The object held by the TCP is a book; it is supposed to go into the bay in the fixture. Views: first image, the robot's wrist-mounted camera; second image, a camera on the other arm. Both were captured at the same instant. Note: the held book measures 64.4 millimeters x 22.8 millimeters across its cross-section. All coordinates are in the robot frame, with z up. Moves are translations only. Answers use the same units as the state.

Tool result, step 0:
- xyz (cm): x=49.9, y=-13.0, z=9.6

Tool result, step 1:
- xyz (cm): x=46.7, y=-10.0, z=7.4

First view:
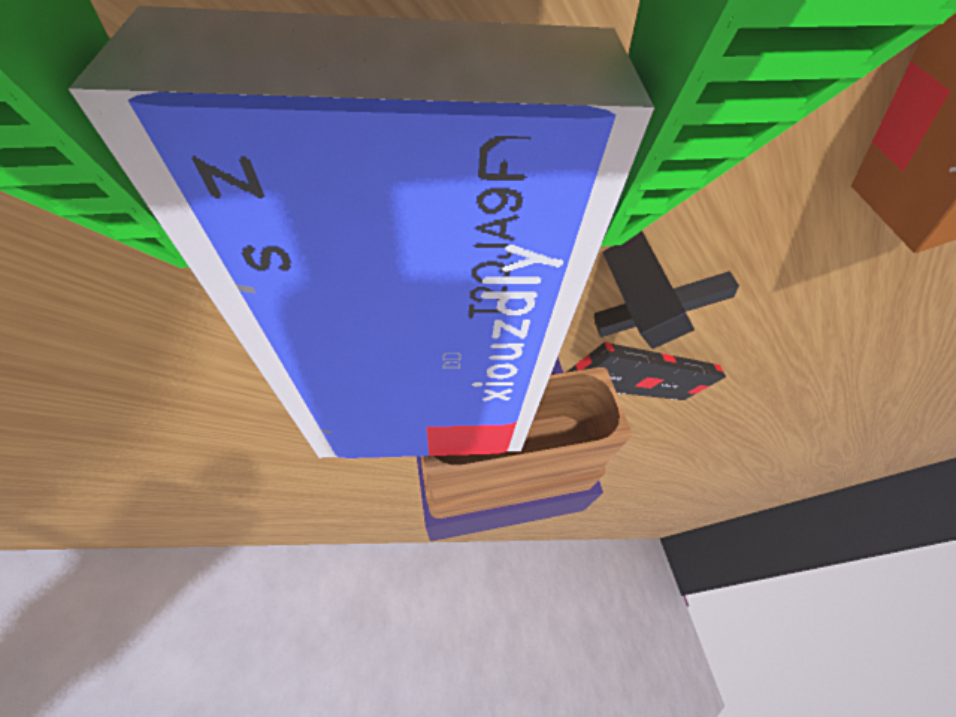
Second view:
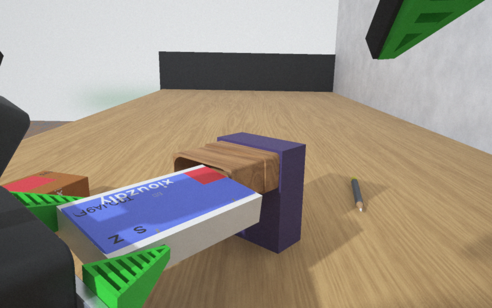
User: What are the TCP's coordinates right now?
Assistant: x=46.7, y=-10.0, z=7.4
